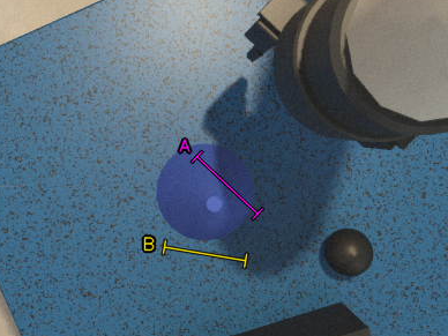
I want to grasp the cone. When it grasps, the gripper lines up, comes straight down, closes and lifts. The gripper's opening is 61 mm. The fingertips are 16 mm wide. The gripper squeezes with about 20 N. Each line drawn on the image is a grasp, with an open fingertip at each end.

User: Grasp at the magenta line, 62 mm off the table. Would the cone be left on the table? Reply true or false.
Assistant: true
